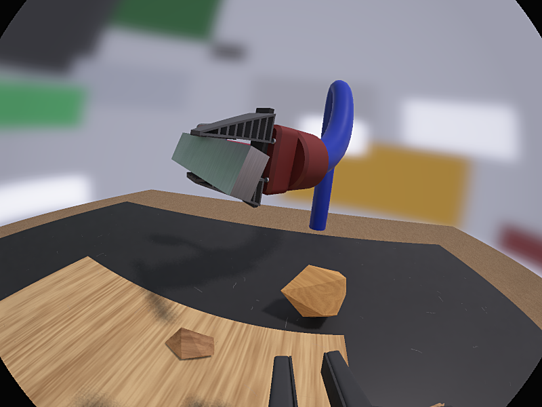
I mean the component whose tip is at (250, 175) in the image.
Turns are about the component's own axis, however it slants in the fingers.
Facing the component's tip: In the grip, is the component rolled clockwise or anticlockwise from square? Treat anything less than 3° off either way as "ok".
clockwise
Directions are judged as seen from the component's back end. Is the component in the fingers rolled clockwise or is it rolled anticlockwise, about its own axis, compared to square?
anticlockwise
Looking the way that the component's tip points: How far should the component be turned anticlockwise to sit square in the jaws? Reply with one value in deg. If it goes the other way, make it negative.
-20
